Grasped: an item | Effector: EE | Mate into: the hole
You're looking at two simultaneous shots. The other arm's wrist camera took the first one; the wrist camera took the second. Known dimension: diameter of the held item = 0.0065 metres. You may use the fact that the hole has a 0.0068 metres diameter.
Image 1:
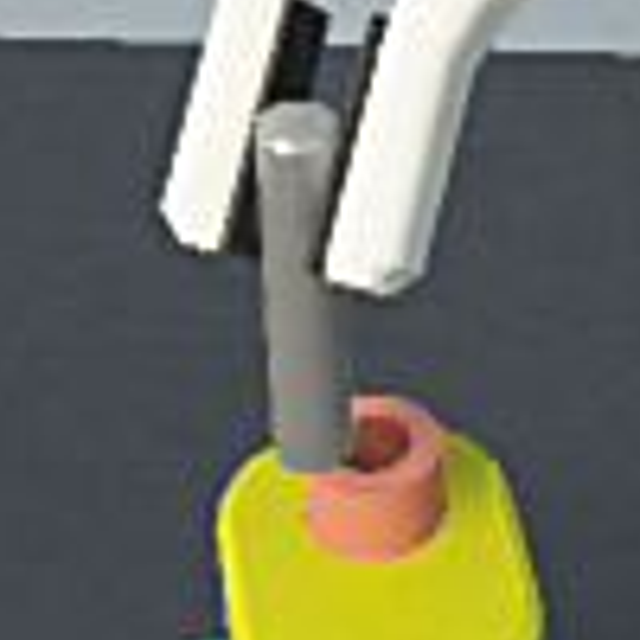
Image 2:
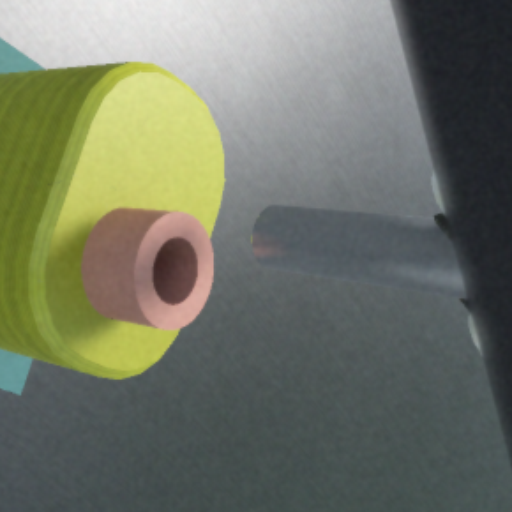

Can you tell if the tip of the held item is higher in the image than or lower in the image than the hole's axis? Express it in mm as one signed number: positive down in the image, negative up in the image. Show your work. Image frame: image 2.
Tip at x=270, y=236, hole at x=175, y=271
Gap along the axis ≈ 6.0 mm
Pushed straight in, it lands at x=223, y=232
Its miss has a component of 44.2 px up in the image
Scale that way ≈ 9.78 px/mm
Offset = 44.2 / 9.78 = 4.5 mm
So: -4.5

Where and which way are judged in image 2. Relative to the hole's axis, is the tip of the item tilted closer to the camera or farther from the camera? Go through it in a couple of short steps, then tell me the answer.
Tip at x=270, y=236
10 mm back along its center line: x=359, y=247
If it were straight, that would be at x=361, y=245
The difference has a component of 2.1 px closer to the camera
At about 5.78 px/mm, that's 2.1 / 5.78 = 0.4 mm
Its back end leans asin(0.4 / 10) = 2° that way, so its tip points farther from the camera
So: Farther

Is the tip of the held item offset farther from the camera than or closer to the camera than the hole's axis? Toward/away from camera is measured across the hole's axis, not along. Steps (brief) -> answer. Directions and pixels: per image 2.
Image 2: tip at x=270, y=236, hole at x=175, y=271
Image 1: tip at x=314, y=450, hole at x=370, y=443
Let g be the gap along the axis, d the offset away from image 2's camera, and s the offset downward in image 2
s ≈ -4.5 mm
In image 2 it looks 8.9 mm out along the axis: 0.75 g + 0.66 d + 0.02 s = 8.9
In image 1 it looks -4.5 mm across the axis (right is positive): -0.93 d - 0.38 s = -4.5
Solving: g = 6.1 mm, d = 6.7 mm
So: Farther

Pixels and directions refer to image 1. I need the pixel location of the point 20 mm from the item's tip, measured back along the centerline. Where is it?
x=303, y=250

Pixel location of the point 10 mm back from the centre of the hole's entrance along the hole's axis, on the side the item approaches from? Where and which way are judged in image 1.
x=363, y=351

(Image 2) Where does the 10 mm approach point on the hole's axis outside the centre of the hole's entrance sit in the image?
x=258, y=282

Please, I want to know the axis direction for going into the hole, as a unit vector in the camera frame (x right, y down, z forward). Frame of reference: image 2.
[-0.66, -0.05, 0.75]

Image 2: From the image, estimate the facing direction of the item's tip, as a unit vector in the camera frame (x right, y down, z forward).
[-0.63, -0.07, 0.77]

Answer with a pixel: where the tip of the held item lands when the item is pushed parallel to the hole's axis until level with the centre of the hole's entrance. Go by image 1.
x=319, y=505
